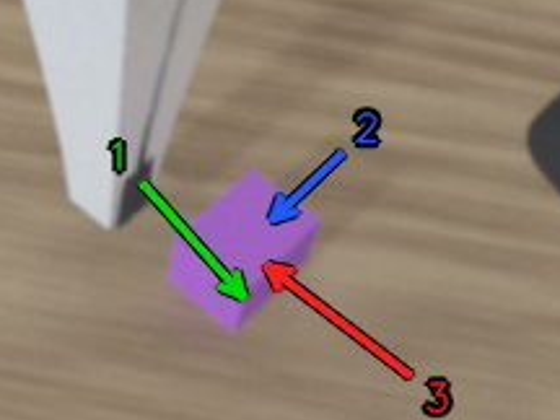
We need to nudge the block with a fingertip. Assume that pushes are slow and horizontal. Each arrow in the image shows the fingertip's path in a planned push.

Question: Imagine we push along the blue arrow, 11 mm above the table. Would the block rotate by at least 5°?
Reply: No
